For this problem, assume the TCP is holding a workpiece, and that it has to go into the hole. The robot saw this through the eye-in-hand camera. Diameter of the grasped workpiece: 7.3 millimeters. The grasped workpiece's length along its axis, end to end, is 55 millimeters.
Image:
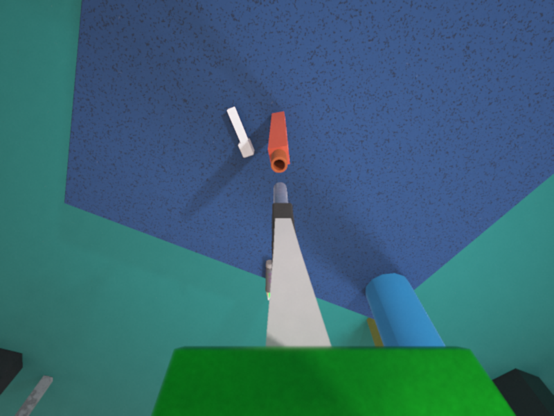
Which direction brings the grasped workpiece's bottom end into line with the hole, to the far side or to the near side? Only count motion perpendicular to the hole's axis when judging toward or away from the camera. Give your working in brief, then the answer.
Tip at [280, 188], hole at [279, 165]
Gap along the axis ≈ 28.0 mm
Pushed straight in, it lands at [279, 168]
Its miss has a component of 3.7 px to the far side
Scale that way ≈ 1.43 px/mm
Offset = 3.7 / 1.43 = 2.6 mm
So: Near side
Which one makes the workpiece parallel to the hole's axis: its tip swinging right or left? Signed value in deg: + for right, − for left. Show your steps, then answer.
Tip at [280, 188]
10 mm back along its center line: [280, 196]
If it were straight, that would be at [280, 196]
The difference has a component of 0.3 px right
At about 1.88 px/mm, that's 0.3 / 1.88 = 0.2 mm
Its rear end leans asin(0.2 / 10) = 1° that way, so its tip points left
So: 1
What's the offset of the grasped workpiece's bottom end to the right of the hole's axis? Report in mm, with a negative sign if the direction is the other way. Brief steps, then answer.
Tip at [280, 188], hole at [279, 165]
Gap along the axis ≈ 28.0 mm
Pushed straight in, it lands at [279, 168]
Its miss has a component of 0.8 px right
Scale that way ≈ 1.52 px/mm
Offset = 0.8 / 1.52 = 0.5 mm
So: 0.5
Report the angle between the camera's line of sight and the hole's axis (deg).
22
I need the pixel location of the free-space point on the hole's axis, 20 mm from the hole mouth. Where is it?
[279, 178]
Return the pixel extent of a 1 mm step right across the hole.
1.5
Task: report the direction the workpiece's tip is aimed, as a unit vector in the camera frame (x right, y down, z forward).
[0.00, -0.50, 0.86]
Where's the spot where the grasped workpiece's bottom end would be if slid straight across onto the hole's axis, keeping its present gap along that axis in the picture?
[279, 184]
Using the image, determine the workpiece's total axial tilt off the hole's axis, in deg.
2
